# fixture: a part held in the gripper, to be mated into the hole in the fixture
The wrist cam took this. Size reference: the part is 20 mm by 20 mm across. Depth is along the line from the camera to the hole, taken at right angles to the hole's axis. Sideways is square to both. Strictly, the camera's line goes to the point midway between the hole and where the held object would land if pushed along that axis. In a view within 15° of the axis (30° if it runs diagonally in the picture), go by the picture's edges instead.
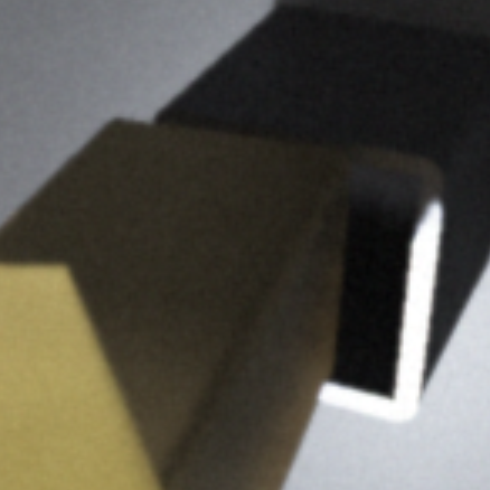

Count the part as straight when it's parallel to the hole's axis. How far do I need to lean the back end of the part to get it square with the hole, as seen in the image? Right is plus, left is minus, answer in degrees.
-4°
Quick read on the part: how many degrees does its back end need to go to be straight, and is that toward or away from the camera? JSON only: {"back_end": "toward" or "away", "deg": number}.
{"back_end": "away", "deg": 7}
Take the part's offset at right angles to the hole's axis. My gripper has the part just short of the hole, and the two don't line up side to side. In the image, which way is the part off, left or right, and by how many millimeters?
Left, 4.8 mm
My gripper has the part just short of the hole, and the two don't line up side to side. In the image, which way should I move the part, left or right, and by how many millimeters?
Right, 4.8 mm
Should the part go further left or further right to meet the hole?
right
